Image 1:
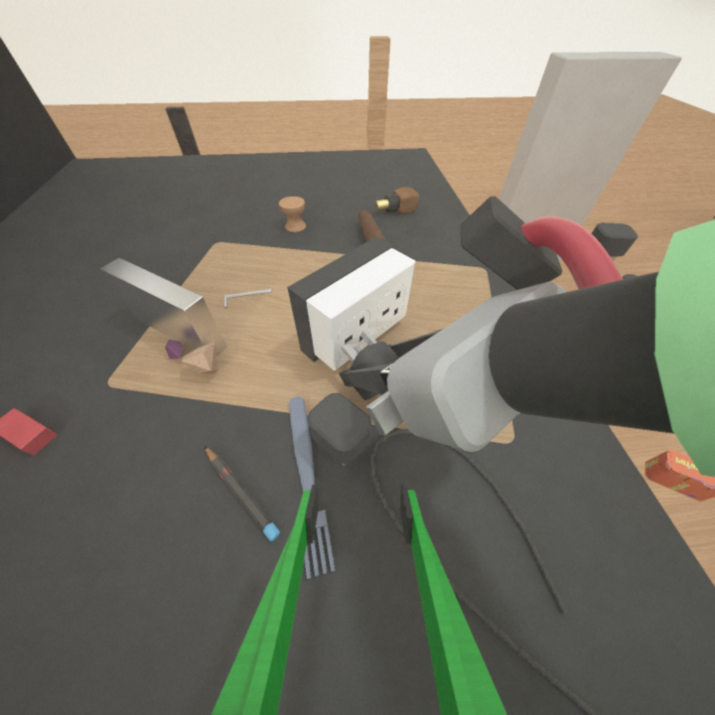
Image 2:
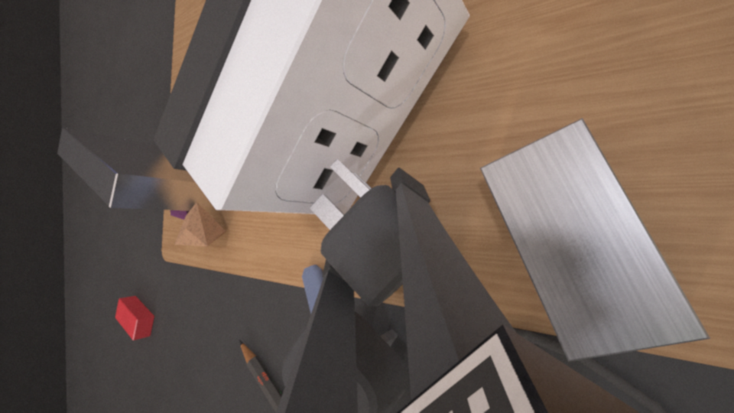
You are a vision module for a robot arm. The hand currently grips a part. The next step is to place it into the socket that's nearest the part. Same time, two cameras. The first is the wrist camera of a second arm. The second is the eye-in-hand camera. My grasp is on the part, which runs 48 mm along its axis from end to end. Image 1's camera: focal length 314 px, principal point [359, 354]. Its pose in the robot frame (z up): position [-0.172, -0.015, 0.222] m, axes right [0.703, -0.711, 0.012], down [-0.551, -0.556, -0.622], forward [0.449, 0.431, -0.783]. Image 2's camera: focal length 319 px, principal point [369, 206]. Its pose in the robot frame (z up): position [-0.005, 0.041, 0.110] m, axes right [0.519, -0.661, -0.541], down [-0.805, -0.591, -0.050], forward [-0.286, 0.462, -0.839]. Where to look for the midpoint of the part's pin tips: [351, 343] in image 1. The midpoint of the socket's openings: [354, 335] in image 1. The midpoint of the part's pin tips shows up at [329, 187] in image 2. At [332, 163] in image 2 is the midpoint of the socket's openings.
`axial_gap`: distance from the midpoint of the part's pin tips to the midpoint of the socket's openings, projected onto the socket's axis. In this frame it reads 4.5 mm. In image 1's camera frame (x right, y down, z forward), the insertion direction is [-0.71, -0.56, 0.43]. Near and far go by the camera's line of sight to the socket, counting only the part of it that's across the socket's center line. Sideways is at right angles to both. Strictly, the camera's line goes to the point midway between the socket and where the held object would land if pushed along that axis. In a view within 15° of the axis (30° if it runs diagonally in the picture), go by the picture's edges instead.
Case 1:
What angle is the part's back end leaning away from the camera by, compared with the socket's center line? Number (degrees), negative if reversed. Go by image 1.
6

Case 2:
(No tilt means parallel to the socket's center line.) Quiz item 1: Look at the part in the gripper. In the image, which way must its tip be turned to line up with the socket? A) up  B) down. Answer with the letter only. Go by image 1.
B

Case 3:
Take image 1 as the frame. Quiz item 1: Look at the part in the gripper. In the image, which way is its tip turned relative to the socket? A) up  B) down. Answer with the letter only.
A

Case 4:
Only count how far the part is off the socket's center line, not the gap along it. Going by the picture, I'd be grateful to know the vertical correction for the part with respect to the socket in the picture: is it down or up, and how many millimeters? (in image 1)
Up, 8 mm

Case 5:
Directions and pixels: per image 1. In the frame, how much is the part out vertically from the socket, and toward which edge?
8 mm, toward the bottom edge

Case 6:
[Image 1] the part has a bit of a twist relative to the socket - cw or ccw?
cw

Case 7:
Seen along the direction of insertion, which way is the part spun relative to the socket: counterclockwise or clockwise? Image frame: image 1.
It's spun clockwise.

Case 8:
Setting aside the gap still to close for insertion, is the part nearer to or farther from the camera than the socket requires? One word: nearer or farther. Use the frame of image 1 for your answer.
nearer

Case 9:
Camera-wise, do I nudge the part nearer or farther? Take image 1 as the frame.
farther

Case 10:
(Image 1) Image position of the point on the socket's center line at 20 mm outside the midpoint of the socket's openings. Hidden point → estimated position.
[370, 346]

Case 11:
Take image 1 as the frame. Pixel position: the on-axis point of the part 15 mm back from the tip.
[361, 355]

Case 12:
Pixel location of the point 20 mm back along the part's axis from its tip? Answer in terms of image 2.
[362, 221]

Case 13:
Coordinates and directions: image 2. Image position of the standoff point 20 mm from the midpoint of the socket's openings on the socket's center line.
[363, 191]

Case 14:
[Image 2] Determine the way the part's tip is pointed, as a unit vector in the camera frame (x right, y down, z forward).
[-0.69, -0.68, 0.27]

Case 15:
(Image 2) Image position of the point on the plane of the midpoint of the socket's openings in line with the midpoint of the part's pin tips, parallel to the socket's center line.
[323, 181]

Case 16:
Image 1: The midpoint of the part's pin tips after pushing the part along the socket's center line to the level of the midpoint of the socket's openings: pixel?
[347, 340]
